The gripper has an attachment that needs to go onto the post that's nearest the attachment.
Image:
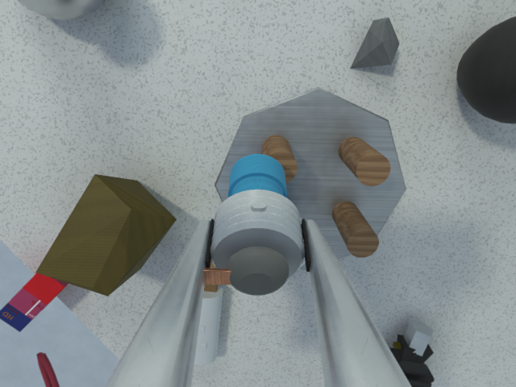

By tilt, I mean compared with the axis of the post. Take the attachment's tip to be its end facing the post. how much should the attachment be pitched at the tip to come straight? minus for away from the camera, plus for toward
-19°

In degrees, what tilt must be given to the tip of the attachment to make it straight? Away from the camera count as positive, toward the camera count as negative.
+19°

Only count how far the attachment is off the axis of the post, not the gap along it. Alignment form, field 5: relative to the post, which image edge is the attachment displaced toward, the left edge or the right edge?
Left edge

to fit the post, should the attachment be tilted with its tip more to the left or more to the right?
left
